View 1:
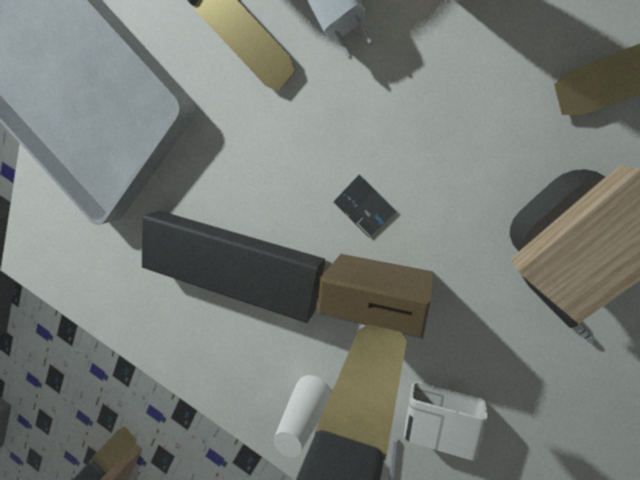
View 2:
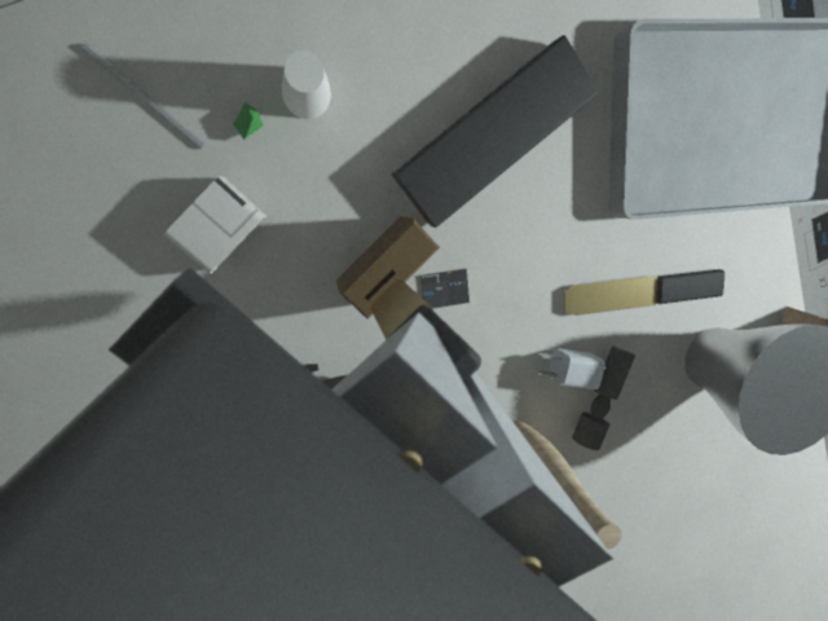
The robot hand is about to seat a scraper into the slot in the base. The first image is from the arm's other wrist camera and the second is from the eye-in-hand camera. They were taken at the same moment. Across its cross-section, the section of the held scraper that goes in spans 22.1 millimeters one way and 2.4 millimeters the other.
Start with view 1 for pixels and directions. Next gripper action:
It's lined up and straight, so guide it straight in.
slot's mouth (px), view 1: (389, 309)
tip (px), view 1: (384, 329)
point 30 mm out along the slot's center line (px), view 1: (381, 338)
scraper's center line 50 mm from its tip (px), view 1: (363, 397)
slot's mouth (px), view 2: (380, 285)
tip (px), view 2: (384, 292)
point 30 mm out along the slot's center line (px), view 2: (387, 295)
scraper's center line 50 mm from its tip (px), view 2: (401, 314)
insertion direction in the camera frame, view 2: [-0.19, -0.22, 0.96]
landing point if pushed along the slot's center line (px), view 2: (379, 285)
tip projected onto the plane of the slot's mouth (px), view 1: (389, 310)
